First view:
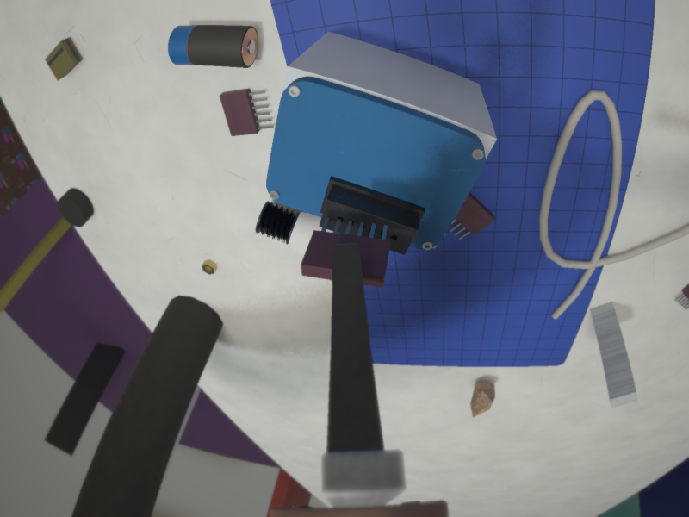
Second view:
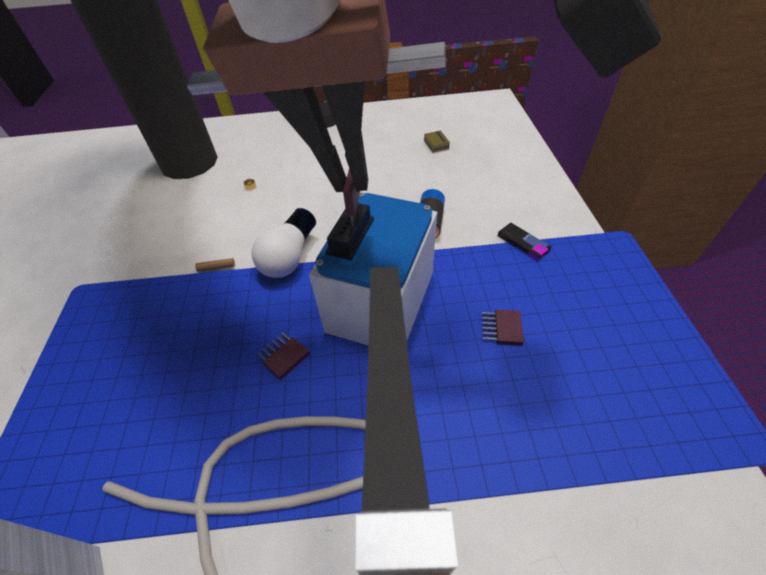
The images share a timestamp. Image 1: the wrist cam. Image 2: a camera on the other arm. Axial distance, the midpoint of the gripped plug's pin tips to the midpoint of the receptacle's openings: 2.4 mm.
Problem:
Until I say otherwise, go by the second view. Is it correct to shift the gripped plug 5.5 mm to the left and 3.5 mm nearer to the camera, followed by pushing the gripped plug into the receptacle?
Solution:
No. Roll the gripped plug 14° clockwise, as seen from its rear end. Then make that move, and push it straight in.

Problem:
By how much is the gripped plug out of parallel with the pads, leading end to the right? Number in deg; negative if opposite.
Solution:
-6
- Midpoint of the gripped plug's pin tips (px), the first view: [356, 222]
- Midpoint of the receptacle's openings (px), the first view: [367, 228]
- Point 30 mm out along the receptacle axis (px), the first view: [355, 277]
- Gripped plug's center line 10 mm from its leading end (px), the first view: [352, 237]
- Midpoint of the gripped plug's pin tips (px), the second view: [355, 214]
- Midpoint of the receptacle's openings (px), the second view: [348, 220]
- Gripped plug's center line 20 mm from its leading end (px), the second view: [352, 191]
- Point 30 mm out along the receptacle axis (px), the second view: [343, 186]
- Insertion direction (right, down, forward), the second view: [0.04, 0.64, 0.77]
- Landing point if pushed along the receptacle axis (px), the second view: [355, 216]
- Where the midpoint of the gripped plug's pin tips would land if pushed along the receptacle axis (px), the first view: [357, 219]
